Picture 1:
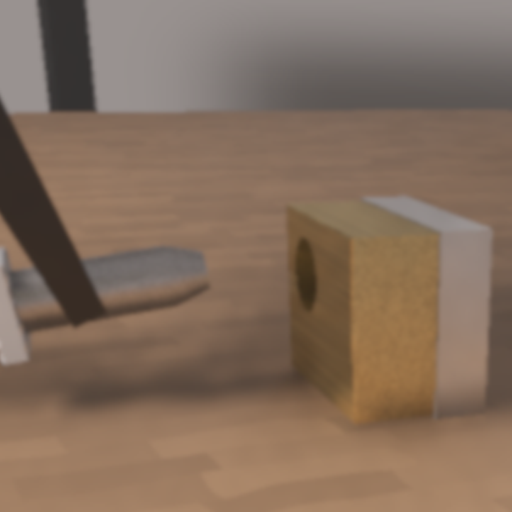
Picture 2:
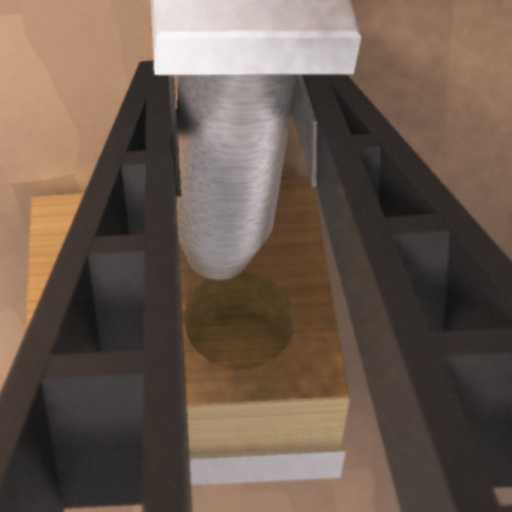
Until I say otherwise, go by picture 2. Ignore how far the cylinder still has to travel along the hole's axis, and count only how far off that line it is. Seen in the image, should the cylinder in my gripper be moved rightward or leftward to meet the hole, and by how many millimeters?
Rightward, 3.1 mm
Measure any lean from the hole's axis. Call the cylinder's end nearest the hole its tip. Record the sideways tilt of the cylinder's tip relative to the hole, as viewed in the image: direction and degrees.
Left, 6°
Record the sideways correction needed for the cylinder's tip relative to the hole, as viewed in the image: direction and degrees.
Right, 6°
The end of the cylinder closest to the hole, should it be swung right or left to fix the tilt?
It should be swung right.
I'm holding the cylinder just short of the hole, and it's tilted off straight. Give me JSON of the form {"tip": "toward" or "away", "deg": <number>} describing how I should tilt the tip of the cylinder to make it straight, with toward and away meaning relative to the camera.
{"tip": "away", "deg": 8}
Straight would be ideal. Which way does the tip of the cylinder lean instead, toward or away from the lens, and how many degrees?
Toward the lens, 8°
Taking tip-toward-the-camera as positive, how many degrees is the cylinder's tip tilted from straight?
8 degrees
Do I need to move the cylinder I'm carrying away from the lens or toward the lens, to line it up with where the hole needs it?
I need to move it away from the lens.
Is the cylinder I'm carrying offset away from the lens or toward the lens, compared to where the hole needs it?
It's offset toward the lens.
